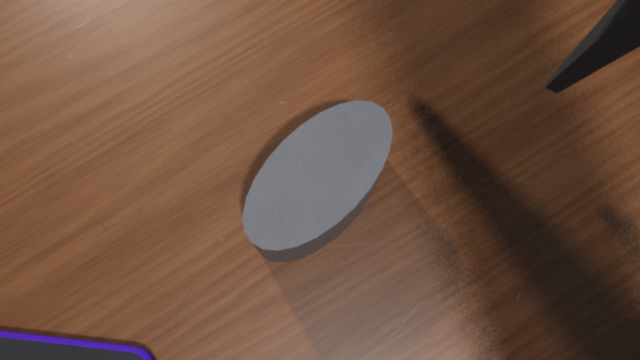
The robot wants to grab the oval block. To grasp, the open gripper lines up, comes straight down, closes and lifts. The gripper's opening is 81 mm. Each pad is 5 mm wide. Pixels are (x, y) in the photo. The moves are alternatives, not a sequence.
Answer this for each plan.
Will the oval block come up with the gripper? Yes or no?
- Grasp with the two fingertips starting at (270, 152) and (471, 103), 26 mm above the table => No
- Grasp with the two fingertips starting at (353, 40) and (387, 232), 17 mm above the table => No
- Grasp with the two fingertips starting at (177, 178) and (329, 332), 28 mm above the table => No
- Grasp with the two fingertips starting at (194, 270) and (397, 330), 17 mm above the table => No
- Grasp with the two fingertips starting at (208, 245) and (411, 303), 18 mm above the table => No
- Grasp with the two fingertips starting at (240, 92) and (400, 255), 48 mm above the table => No
